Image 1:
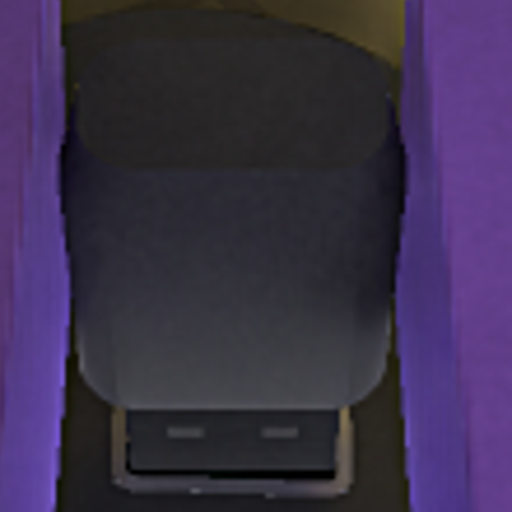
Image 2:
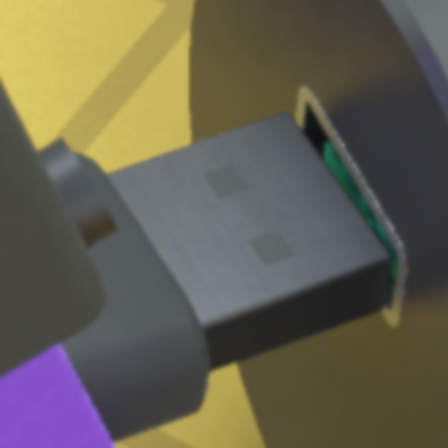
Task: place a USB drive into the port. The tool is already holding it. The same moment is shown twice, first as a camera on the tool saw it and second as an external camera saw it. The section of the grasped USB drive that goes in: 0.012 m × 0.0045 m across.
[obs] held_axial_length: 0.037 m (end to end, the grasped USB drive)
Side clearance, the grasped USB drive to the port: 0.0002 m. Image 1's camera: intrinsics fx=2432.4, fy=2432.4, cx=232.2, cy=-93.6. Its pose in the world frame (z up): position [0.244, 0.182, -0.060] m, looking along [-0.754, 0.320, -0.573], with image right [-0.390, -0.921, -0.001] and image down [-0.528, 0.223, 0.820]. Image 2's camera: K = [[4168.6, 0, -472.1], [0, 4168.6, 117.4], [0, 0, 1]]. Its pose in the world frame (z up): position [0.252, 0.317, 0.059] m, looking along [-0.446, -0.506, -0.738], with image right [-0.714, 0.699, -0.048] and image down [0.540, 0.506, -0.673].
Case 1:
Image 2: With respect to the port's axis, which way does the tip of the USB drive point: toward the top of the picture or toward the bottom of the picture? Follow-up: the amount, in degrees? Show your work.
Tip at [338, 208]
10 mm back along its center line: [174, 265]
If it were straight, that would be at [168, 253]
The difference has a component of 13.4 px toward the bottom of the picture
At about 18.37 px/mm, that's 13.4 / 18.37 = 0.7 mm
Its back end leans asin(0.7 / 10) = 4° that way, so its tip points toward the top of the picture
Answer: Up, 4°
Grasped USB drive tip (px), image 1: [232, 434]
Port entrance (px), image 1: [231, 440]
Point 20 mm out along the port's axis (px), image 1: [262, 289]
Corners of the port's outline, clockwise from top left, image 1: [127, 398], [335, 404], [337, 482], [125, 475]
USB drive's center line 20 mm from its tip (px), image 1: [232, 277]
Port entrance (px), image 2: [348, 204]
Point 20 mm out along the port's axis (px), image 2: [8, 295]
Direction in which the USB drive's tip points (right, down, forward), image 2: [0.93, -0.31, 0.20]
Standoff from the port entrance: 0.6 mm
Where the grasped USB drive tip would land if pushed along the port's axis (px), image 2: [348, 205]
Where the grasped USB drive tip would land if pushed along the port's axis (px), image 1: [231, 439]
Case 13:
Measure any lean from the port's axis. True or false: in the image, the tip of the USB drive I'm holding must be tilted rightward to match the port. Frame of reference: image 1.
False
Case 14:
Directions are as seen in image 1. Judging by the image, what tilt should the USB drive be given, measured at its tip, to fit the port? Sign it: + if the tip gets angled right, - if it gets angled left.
-5°
